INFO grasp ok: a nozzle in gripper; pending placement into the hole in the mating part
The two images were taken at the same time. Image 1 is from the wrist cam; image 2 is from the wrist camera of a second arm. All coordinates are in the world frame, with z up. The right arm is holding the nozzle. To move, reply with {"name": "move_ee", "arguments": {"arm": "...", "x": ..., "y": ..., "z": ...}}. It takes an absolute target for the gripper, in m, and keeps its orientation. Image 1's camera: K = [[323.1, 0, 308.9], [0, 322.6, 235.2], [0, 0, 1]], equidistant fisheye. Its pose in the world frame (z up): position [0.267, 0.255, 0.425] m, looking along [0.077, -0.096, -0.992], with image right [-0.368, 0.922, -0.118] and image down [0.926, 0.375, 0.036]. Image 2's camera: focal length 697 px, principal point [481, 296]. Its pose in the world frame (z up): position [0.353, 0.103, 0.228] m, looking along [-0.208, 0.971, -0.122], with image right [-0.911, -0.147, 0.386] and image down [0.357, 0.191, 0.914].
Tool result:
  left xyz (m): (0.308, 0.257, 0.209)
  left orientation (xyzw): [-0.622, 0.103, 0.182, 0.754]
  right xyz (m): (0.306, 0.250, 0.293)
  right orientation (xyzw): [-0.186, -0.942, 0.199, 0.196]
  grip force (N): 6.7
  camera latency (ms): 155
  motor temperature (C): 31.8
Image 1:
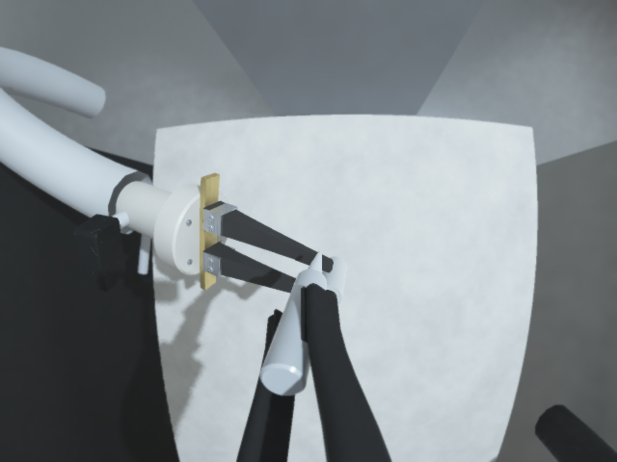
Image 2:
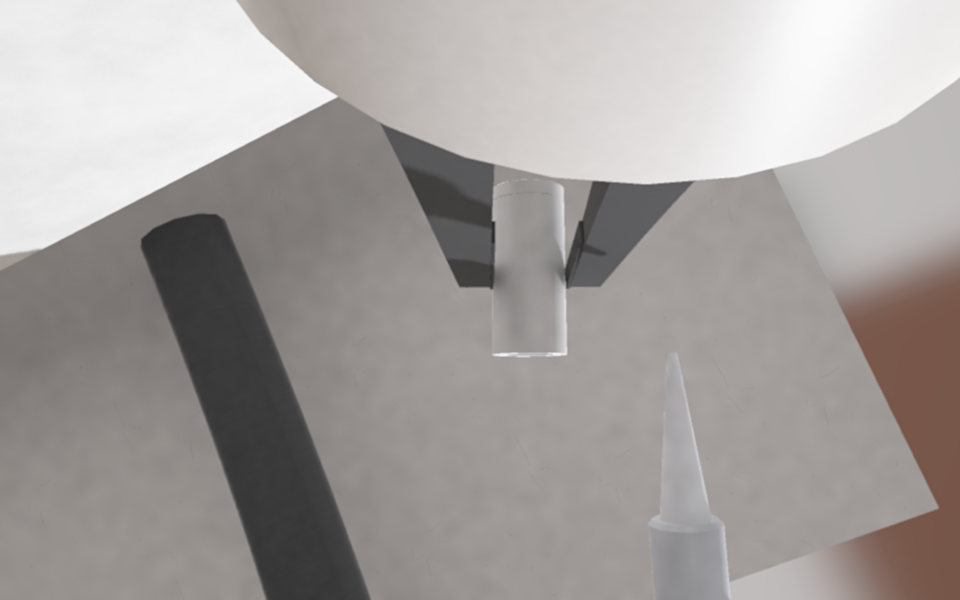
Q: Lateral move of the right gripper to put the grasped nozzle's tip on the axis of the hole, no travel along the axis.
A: {"name": "move_ee", "arguments": {"arm": "right", "x": 0.332, "y": 0.265, "z": 0.281}}
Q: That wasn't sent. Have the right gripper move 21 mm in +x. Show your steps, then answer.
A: Now at (0.306, 0.250, 0.293)
Move by (0.021, 0.000, 0.000)
x: 0.306 + 0.021 = 0.327
y: 0.250 + 0.000 = 0.250
z: 0.293 + 0.000 = 0.293
Answer: {"name": "move_ee", "arguments": {"arm": "right", "x": 0.327, "y": 0.250, "z": 0.293}}
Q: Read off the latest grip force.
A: 6.7 N
